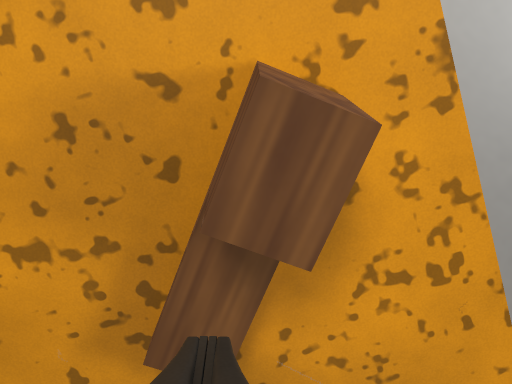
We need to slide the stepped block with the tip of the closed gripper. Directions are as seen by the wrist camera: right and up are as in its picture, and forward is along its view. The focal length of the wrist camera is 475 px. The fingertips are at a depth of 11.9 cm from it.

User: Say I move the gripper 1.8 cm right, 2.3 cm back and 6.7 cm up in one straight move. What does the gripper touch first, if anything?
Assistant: The stepped block
